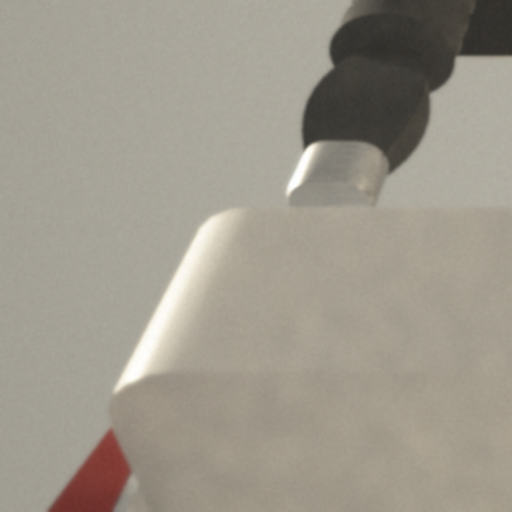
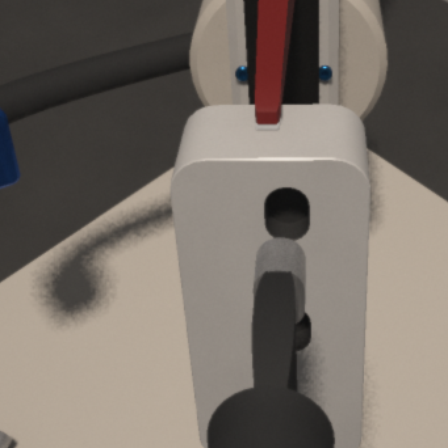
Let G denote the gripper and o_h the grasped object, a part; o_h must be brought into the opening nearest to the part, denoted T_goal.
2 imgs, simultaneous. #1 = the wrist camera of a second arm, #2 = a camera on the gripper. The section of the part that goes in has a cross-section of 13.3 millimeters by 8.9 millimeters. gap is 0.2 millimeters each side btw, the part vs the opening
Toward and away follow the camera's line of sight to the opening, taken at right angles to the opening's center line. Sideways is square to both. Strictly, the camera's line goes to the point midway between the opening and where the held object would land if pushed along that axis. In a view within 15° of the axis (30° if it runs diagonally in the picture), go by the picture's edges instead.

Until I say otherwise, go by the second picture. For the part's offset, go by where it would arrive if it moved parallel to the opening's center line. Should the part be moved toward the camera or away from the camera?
away from the camera
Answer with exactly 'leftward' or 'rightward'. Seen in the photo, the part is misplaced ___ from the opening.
leftward
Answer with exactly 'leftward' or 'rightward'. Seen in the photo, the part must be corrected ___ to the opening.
rightward
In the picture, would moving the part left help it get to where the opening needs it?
No
